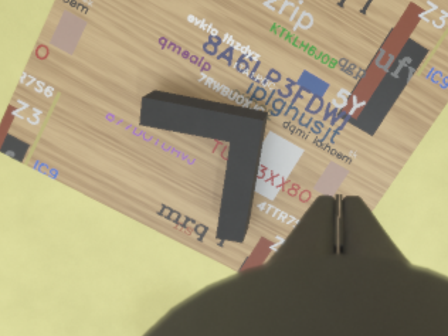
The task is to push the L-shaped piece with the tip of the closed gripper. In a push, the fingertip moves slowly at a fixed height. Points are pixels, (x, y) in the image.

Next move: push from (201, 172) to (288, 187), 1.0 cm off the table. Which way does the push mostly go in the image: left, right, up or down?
right

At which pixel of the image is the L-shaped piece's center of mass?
(222, 152)

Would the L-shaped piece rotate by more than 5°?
Yes
